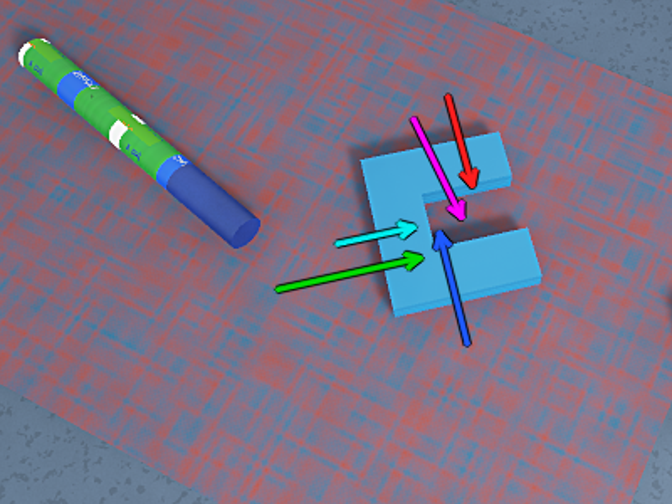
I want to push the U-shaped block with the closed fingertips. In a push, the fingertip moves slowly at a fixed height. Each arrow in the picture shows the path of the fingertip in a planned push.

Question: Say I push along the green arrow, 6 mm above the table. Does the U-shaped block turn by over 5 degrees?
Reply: Yes.
